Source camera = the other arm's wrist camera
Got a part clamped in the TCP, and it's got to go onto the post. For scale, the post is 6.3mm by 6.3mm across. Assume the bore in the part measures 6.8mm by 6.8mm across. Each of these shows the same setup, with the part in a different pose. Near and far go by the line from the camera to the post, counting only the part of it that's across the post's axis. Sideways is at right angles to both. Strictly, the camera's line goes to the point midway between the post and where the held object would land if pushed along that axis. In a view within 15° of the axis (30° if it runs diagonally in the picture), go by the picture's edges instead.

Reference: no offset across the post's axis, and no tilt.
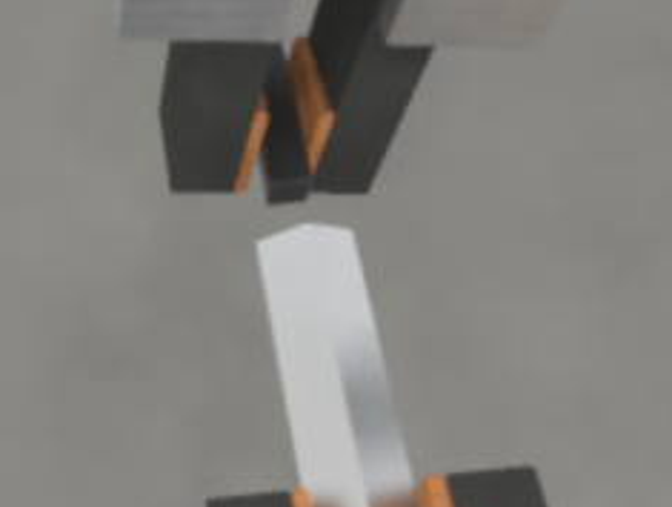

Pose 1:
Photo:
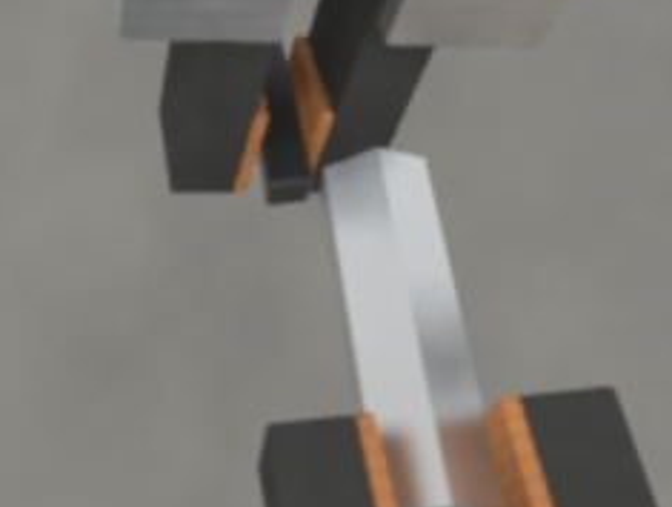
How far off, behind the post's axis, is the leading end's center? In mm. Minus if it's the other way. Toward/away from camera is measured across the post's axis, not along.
-3.7

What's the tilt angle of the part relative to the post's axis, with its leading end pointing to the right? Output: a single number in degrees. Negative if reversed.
3
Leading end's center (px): (369, 177)
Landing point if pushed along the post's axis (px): (365, 162)
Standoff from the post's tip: 2.5 mm

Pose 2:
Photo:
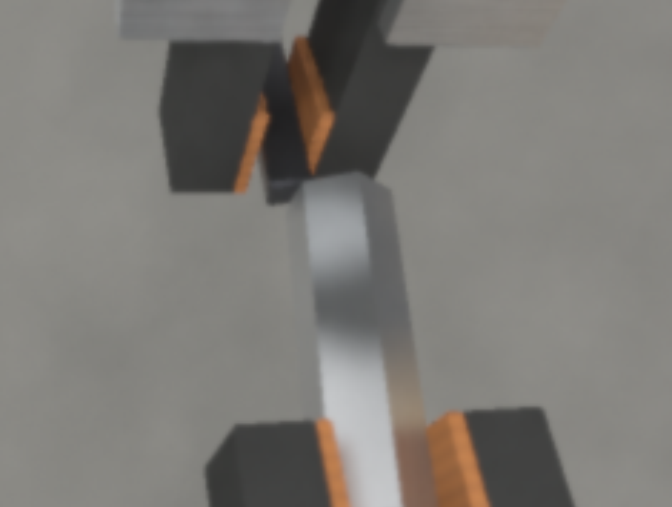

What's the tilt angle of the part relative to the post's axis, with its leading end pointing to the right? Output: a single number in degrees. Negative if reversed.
6
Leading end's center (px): (337, 197)
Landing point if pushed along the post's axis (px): (335, 189)
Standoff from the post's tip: 1.4 mm

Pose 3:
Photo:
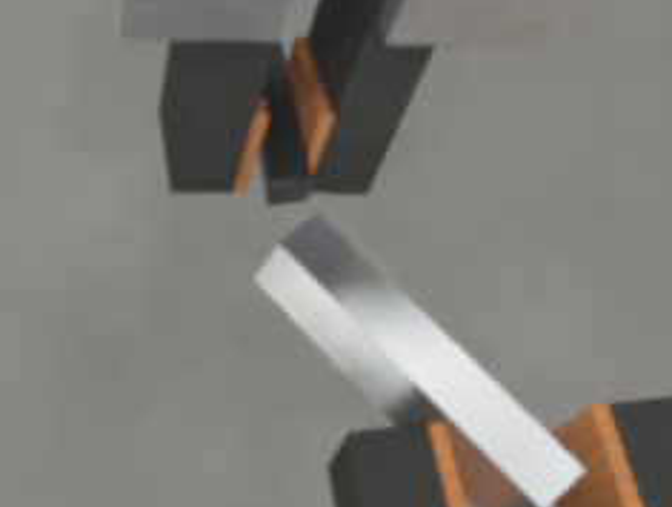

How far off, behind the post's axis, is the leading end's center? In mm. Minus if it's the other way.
2.9

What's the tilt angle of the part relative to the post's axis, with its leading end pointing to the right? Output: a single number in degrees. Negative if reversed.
-32

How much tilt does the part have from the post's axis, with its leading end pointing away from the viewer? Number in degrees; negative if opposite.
-12
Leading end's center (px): (291, 246)
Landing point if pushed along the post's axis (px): (282, 206)
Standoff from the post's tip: 6.8 mm

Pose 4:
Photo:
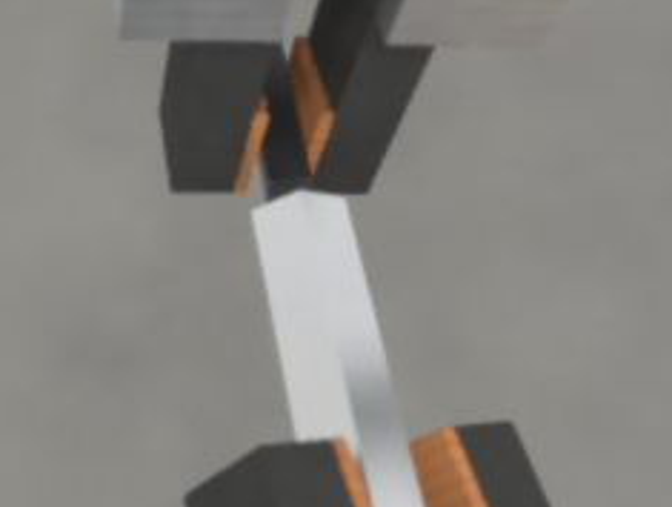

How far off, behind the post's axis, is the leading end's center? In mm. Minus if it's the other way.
0.1

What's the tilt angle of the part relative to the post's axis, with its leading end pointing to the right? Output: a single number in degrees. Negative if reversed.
-1
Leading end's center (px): (295, 215)
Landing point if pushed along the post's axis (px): (290, 195)
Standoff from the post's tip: 3.5 mm

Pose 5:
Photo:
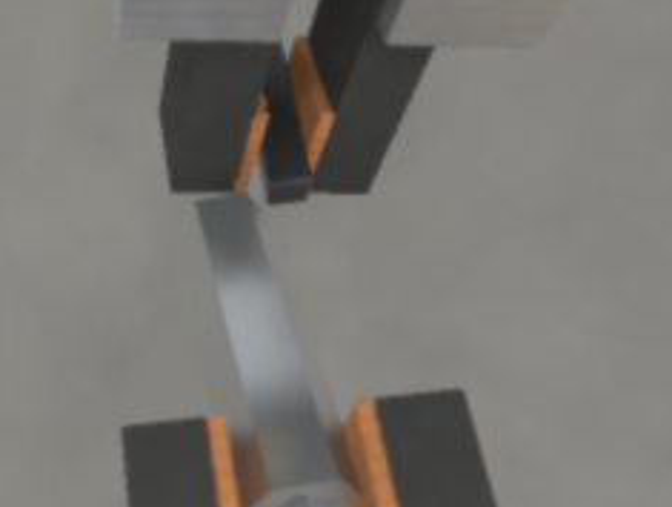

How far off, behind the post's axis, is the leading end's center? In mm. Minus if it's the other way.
1.7

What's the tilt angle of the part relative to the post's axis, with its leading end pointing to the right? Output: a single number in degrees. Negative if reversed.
-6

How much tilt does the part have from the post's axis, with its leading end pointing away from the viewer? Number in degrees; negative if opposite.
14
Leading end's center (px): (220, 225)
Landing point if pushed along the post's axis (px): (218, 214)
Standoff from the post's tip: 1.9 mm

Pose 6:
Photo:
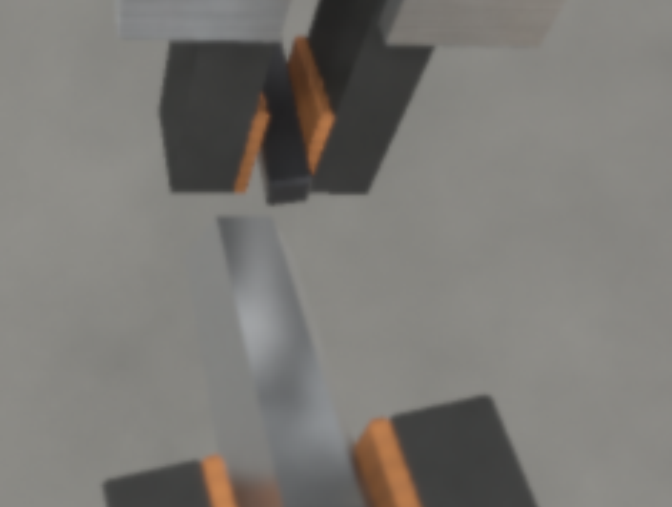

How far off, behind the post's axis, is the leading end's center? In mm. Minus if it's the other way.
-4.7

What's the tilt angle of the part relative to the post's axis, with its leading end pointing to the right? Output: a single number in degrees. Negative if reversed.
-4

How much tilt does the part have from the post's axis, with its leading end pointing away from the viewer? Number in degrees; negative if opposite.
24
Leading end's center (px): (238, 253)
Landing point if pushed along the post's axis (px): (227, 190)
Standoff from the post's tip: 10.2 mm
